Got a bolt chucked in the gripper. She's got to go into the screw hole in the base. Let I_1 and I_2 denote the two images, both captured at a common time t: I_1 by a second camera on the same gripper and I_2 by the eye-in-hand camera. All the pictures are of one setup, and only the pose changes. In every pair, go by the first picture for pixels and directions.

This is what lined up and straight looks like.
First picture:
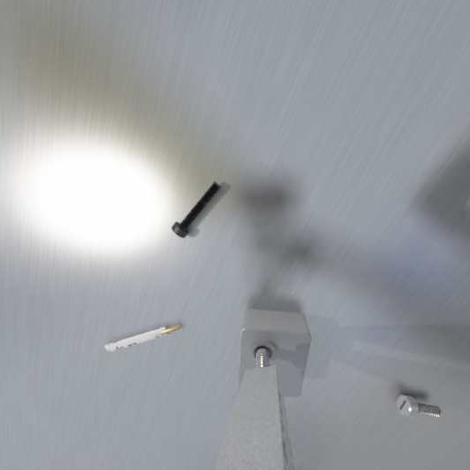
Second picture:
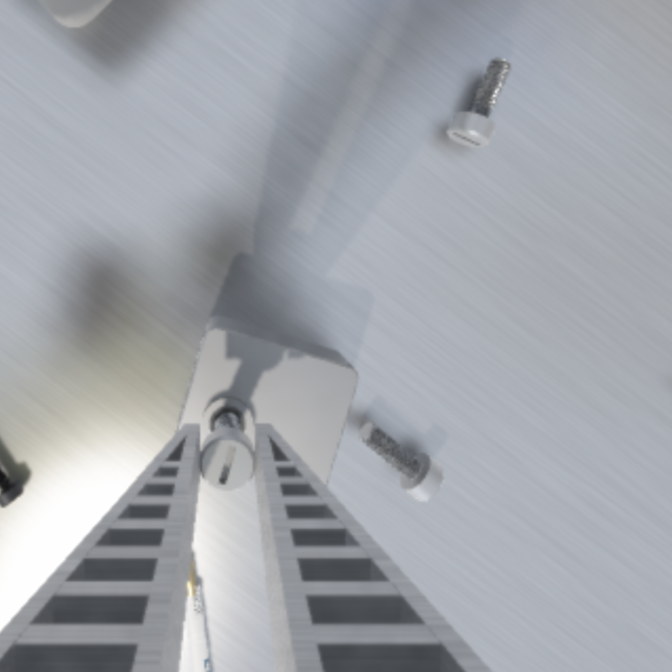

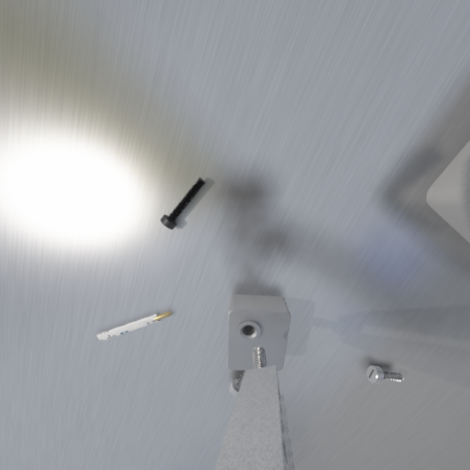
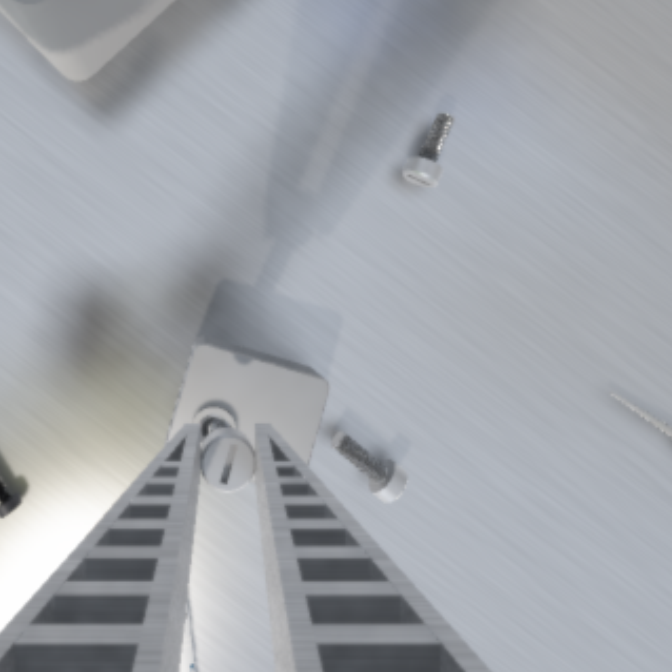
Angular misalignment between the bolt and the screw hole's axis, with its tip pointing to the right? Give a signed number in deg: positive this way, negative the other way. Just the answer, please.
-1

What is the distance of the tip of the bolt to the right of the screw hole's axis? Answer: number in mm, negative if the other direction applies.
6

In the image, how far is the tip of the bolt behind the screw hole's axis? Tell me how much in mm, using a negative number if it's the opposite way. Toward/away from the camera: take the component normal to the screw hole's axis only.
1

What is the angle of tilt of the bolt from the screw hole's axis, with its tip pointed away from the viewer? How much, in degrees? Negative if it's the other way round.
-3

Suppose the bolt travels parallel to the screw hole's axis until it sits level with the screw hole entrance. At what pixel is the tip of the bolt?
[257, 332]

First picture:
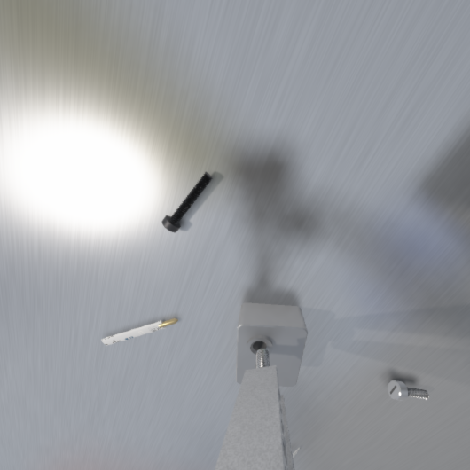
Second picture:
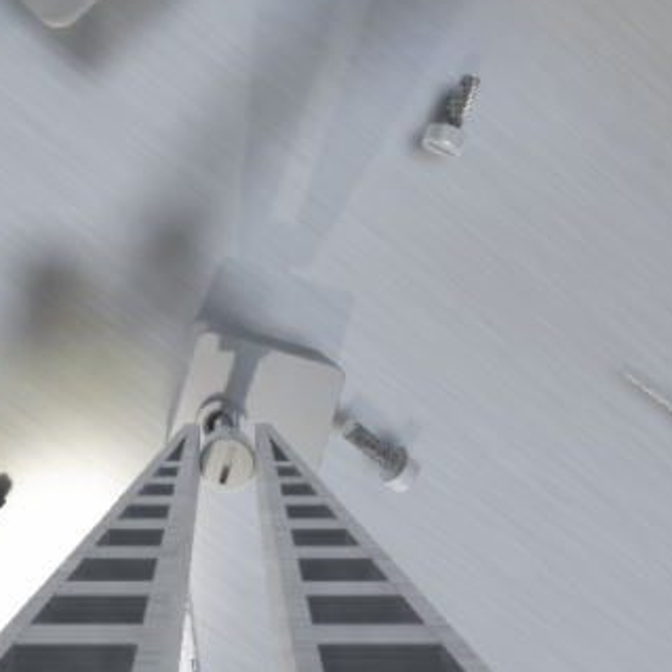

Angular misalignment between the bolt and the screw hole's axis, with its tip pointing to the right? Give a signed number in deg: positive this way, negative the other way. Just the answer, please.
1

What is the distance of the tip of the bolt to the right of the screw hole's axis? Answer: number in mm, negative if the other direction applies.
2

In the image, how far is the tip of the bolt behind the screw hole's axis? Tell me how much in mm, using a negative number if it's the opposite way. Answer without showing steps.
2

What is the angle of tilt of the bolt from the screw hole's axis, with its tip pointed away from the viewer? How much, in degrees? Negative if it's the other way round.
6

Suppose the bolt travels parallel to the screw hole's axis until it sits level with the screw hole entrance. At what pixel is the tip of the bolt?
[262, 350]

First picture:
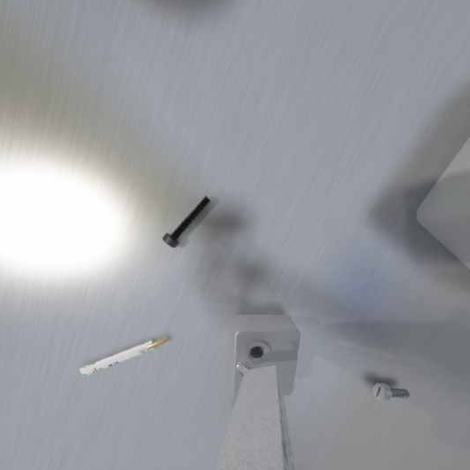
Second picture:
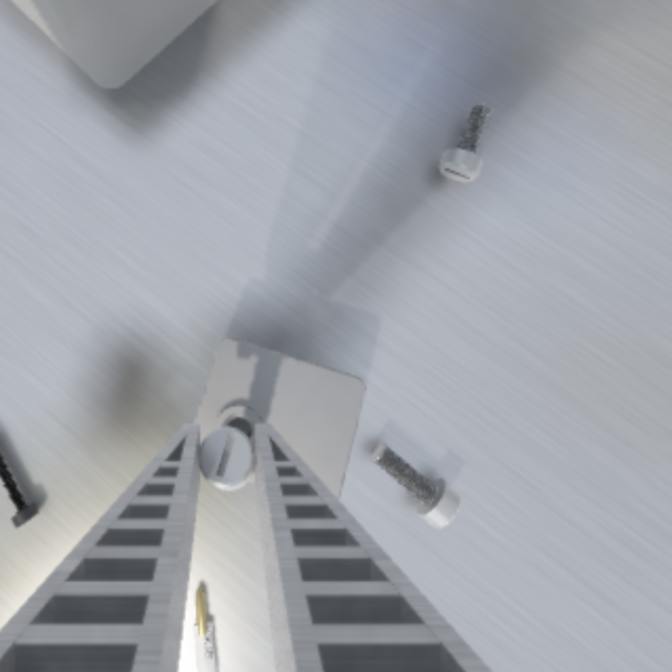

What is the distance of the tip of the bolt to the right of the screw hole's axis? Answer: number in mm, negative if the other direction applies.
-10

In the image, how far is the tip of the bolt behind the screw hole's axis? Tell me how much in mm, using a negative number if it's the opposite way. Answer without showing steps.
1

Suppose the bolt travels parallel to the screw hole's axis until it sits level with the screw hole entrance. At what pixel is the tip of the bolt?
[241, 358]
